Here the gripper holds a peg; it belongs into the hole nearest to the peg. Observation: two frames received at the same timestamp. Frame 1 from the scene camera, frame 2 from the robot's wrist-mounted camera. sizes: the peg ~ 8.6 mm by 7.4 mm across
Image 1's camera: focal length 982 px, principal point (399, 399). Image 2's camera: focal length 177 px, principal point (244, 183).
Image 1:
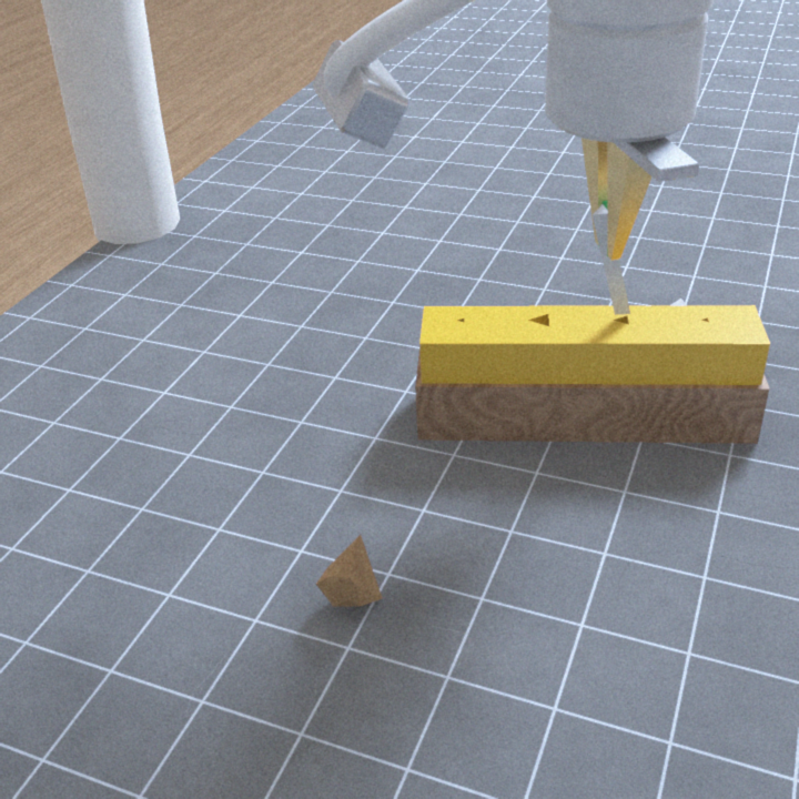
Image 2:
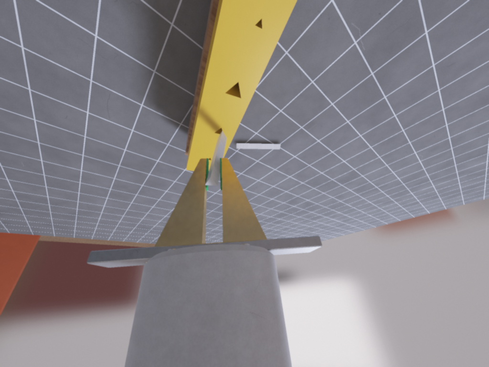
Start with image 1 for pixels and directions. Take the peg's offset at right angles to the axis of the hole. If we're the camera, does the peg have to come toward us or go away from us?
toward us
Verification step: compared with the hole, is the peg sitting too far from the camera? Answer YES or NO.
YES
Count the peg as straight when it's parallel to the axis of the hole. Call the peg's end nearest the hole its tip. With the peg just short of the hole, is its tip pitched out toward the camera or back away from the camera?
Back away from the camera
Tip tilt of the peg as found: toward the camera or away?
As found, the tip is tilted 14.0° away from the camera.
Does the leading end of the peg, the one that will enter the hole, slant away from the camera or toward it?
away
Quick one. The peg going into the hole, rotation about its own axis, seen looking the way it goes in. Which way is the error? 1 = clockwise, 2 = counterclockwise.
2
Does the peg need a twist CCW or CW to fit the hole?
It needs an 18.5° twist CW.
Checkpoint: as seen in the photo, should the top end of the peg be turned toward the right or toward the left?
right
